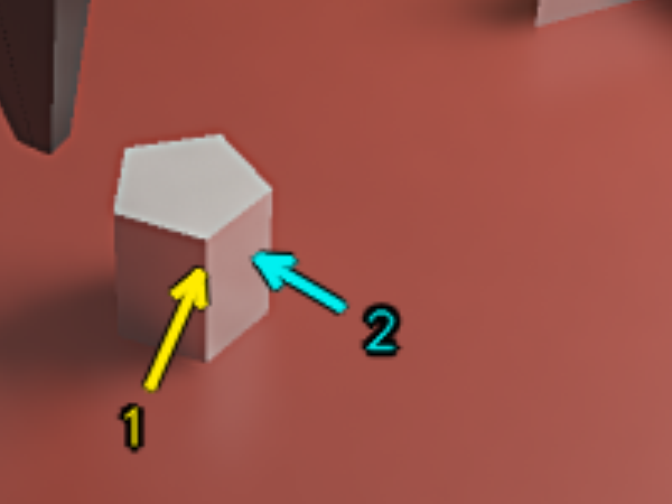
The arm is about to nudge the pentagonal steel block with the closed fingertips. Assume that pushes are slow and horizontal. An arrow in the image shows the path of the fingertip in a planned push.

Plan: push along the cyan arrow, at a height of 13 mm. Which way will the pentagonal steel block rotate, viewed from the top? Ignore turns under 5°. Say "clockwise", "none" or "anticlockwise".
anticlockwise
